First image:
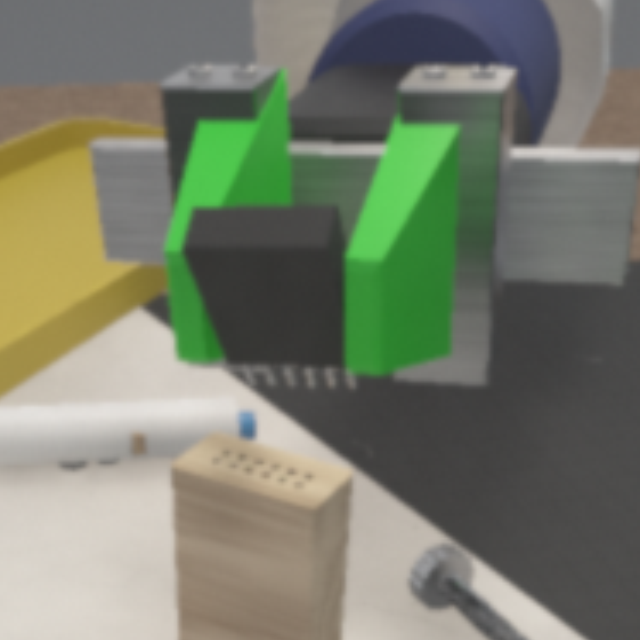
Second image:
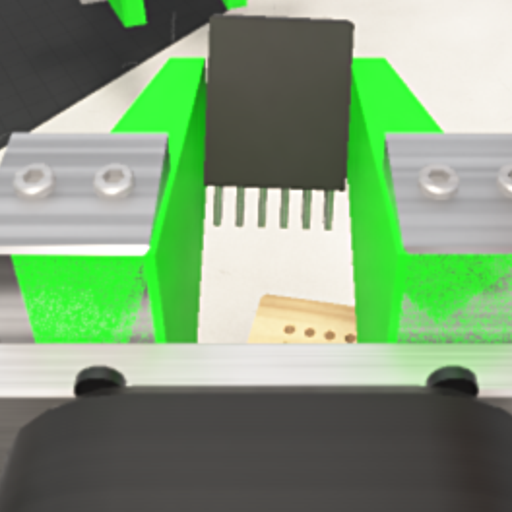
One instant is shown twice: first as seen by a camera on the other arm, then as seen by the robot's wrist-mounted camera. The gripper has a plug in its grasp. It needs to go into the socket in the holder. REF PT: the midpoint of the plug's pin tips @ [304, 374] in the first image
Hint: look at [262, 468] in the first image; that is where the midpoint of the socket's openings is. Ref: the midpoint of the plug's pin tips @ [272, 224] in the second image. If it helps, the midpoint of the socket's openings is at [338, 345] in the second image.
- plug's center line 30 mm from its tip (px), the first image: [262, 240]
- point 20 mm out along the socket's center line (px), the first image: [263, 364]
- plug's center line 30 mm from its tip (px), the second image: [281, 36]
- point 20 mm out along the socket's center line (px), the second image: [332, 264]
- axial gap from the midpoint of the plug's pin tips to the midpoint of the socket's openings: 22.4 mm
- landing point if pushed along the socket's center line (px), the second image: [283, 314]
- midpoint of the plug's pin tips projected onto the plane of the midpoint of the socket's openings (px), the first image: [300, 493]
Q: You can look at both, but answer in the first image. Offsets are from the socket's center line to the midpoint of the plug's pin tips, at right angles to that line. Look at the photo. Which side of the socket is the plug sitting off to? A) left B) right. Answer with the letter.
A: B
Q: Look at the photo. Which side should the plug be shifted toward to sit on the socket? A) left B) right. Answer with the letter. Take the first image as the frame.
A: A
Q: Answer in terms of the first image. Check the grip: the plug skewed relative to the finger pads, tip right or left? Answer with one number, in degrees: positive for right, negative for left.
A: 3
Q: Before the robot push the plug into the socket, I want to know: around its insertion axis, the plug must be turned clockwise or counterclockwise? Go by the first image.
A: Clockwise
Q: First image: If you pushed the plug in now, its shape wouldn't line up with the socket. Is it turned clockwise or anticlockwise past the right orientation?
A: It's turned anticlockwise past it.
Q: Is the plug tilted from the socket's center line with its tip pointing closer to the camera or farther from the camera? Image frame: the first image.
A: farther
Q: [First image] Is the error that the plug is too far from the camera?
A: No
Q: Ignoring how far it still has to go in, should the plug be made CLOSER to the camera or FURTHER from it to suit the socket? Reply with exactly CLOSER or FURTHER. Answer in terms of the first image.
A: FURTHER
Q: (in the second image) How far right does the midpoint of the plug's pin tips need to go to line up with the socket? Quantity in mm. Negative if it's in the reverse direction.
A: 8.8
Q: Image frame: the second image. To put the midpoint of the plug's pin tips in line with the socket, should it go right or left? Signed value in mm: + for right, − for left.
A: 8.8
